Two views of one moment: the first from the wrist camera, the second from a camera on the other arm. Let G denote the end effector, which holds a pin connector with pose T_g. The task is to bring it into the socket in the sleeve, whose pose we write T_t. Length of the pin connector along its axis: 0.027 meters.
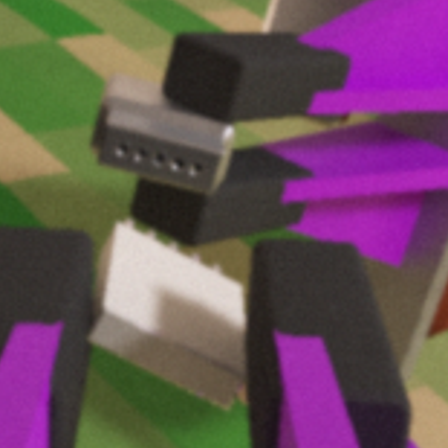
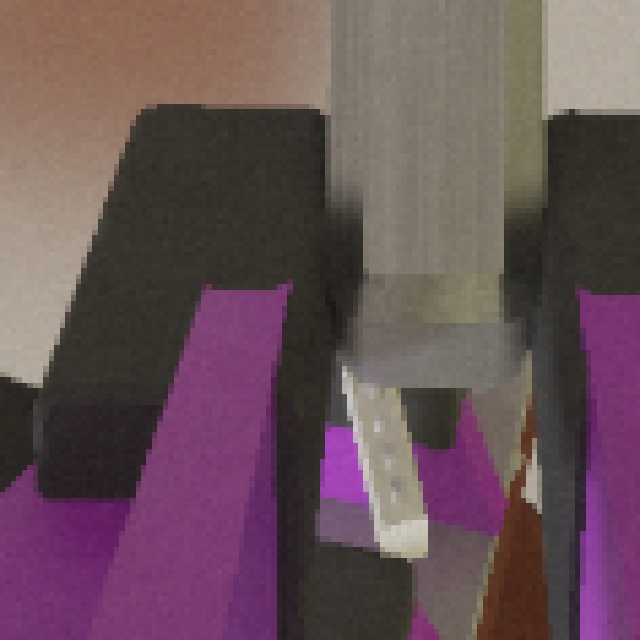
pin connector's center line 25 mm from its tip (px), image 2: (386, 472)
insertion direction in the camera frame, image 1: [0.04, -0.42, 0.91]
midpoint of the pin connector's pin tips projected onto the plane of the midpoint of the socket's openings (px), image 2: (366, 259)
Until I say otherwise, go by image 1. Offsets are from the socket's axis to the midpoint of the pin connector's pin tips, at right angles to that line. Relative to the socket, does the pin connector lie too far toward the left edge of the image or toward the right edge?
It lies too far toward the right edge.
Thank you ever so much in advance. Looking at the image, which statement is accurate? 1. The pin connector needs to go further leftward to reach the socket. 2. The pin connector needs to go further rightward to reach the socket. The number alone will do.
1
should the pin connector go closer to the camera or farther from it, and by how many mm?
farther from the camera, 3 mm
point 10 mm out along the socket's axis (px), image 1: (158, 181)
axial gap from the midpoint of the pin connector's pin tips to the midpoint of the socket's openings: 43 mm
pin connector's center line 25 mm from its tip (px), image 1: (167, 348)
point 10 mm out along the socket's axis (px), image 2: (433, 280)
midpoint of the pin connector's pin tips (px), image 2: (380, 413)
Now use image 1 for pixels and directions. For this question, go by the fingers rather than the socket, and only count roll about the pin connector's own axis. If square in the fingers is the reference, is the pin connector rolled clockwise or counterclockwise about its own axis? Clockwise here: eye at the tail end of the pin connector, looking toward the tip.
clockwise
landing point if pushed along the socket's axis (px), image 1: (177, 136)
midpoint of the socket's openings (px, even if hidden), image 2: (434, 234)
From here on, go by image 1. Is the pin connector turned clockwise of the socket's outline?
Yes.
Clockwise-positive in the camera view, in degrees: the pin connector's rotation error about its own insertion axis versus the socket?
13.6°
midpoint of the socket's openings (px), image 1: (160, 159)
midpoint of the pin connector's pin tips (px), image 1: (172, 247)
